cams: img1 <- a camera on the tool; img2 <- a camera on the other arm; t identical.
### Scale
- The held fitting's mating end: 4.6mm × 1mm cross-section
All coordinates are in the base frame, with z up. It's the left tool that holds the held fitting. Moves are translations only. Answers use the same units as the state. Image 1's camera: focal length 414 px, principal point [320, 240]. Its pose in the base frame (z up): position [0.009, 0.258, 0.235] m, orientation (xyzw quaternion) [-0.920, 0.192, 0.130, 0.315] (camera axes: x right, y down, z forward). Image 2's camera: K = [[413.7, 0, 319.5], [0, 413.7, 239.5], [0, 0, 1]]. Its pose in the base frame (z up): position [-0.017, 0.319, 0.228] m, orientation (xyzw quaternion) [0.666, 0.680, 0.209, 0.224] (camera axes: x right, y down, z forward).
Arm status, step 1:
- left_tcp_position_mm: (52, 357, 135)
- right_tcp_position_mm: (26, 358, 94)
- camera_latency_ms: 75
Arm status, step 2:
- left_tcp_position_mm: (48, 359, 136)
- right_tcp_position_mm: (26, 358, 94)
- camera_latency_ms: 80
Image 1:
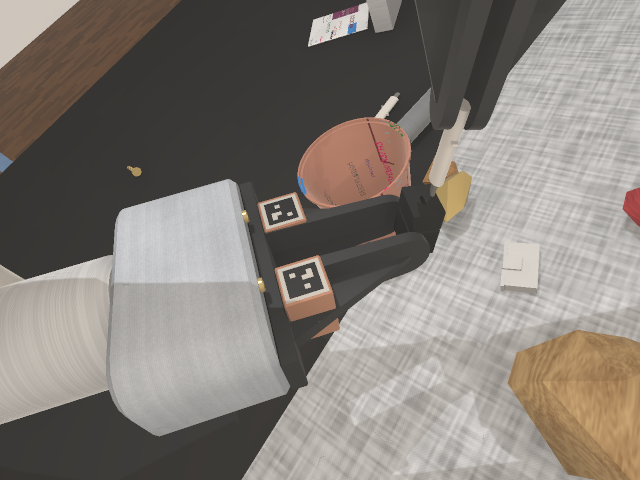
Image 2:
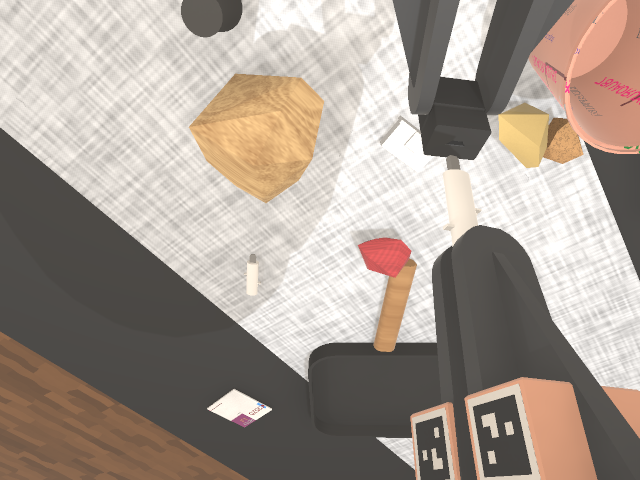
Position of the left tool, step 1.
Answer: (52, 357, 135)
